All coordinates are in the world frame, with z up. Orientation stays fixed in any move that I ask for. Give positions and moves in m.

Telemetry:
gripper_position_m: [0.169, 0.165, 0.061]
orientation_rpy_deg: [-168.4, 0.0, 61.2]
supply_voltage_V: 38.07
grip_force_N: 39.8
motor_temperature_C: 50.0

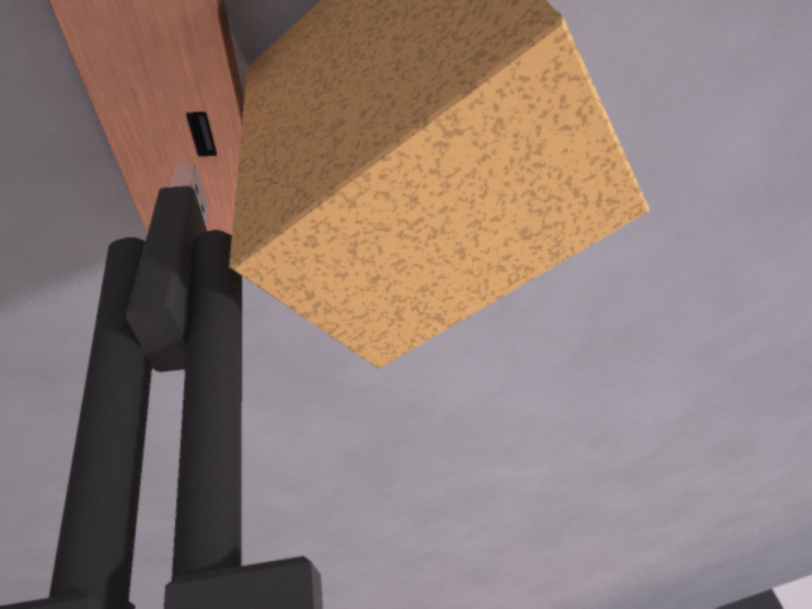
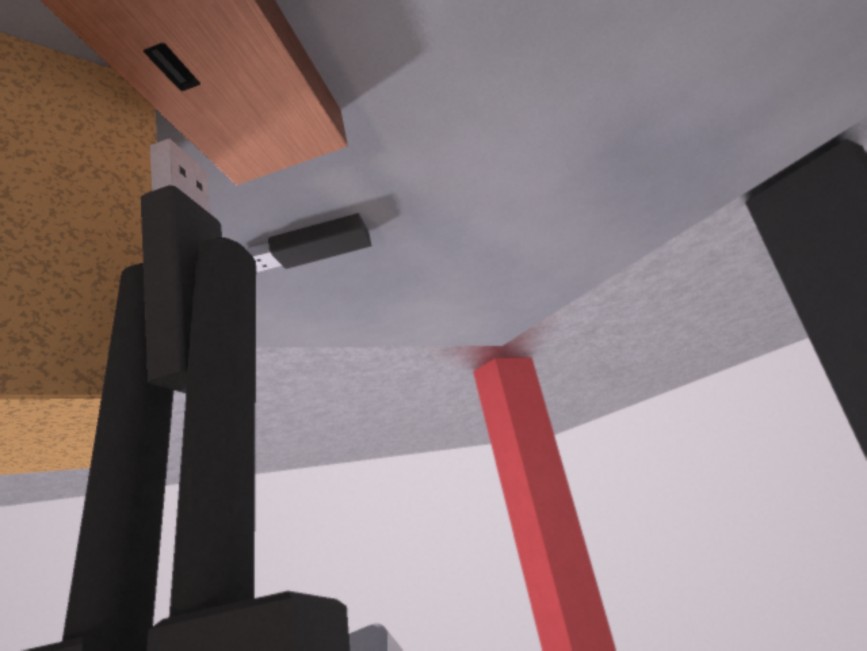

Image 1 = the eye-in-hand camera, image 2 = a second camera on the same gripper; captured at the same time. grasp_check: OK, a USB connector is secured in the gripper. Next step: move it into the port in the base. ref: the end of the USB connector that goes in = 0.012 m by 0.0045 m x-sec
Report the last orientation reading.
[-168.4, 0.0, 61.2]
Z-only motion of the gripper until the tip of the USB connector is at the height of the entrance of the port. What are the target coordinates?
[0.169, 0.165, 0.037]
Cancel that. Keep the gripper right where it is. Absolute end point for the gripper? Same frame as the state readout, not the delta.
[0.169, 0.165, 0.061]
